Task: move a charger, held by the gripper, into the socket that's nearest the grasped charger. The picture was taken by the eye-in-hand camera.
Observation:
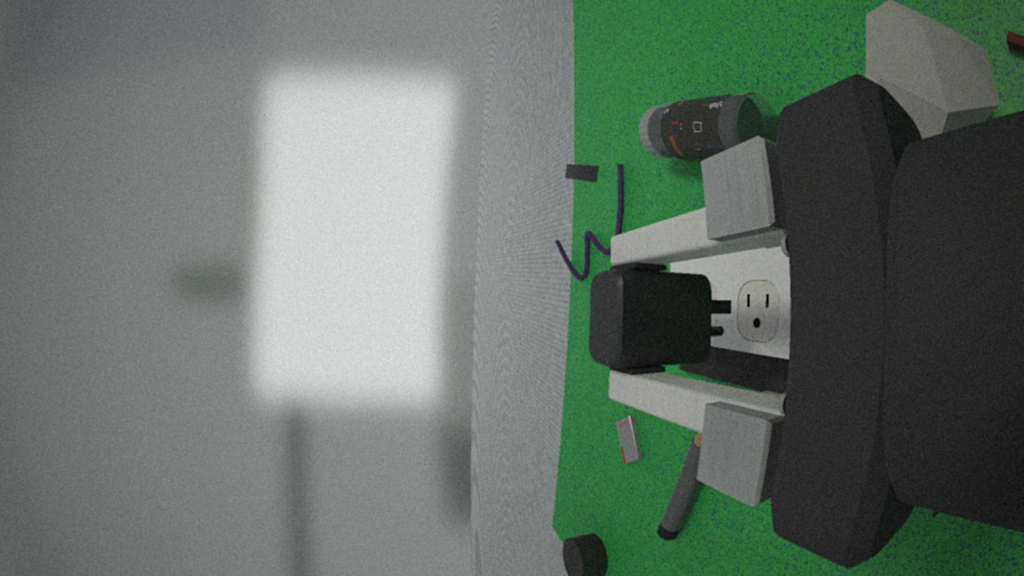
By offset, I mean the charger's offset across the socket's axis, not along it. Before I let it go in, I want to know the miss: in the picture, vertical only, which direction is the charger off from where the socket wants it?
Down

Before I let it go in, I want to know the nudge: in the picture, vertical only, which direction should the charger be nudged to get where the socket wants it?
Up

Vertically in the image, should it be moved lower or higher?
Higher

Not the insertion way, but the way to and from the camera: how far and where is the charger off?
2.6 mm too far from the camera

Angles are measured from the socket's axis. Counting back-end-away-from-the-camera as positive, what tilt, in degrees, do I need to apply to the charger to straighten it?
-5 degrees

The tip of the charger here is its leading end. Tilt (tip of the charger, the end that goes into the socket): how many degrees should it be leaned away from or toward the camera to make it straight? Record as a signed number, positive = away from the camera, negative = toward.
5°
